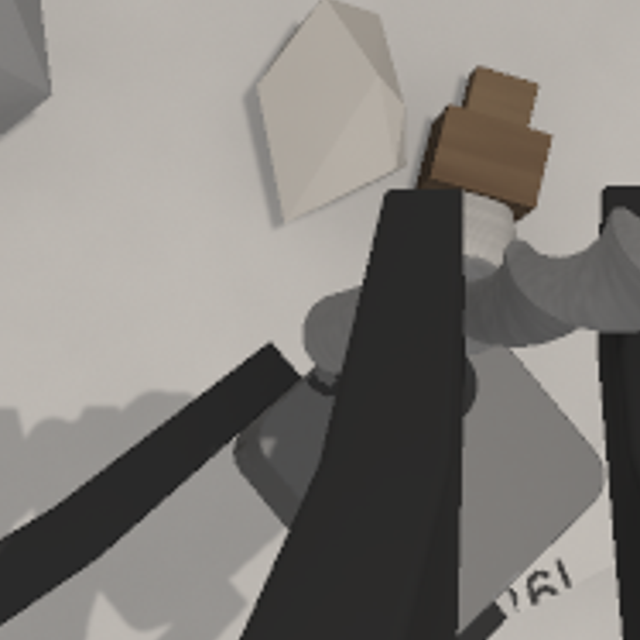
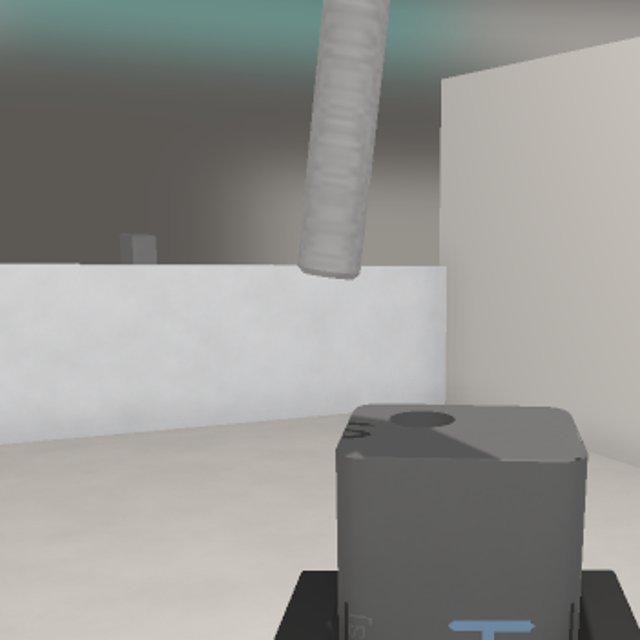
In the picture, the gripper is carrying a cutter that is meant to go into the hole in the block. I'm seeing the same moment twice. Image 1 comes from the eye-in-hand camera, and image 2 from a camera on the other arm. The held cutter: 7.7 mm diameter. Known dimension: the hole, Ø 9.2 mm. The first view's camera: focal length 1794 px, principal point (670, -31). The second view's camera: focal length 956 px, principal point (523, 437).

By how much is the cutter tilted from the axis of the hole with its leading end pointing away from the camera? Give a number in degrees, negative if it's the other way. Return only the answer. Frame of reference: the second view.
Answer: -3

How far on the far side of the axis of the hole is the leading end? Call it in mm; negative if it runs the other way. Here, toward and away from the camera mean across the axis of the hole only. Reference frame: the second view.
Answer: -7

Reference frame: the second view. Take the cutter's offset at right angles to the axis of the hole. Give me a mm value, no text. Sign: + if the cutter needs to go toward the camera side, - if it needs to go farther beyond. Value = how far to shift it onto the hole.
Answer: -7

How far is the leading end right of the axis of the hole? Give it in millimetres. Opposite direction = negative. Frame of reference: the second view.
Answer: -12

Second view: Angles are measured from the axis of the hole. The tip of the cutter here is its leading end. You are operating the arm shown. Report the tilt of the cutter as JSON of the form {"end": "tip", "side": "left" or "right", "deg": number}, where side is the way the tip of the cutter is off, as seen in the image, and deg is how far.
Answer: {"end": "tip", "side": "left", "deg": 7}

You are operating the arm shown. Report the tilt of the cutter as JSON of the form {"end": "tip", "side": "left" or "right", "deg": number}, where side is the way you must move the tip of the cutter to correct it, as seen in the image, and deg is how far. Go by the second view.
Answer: {"end": "tip", "side": "right", "deg": 7}

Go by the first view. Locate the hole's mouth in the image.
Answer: (436, 386)

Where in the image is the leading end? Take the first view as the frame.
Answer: (339, 333)

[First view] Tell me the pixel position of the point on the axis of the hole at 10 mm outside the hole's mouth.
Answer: (453, 379)

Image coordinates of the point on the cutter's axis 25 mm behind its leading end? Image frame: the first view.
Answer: (410, 317)

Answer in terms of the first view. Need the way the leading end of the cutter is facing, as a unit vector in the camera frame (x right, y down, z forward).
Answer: [-0.41, 0.23, 0.88]

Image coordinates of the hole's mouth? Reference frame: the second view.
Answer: (422, 419)

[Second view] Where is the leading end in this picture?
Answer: (328, 276)

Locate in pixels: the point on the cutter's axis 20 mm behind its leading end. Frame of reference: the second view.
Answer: (345, 110)

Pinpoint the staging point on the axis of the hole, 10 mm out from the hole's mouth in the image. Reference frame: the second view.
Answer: (422, 348)

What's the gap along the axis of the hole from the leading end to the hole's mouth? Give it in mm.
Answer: 20 mm

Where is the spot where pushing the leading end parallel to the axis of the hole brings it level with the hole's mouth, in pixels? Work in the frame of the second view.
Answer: (331, 432)

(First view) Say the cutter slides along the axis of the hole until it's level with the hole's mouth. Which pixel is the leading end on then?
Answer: (316, 352)

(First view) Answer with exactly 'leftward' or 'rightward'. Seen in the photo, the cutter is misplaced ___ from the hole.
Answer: leftward
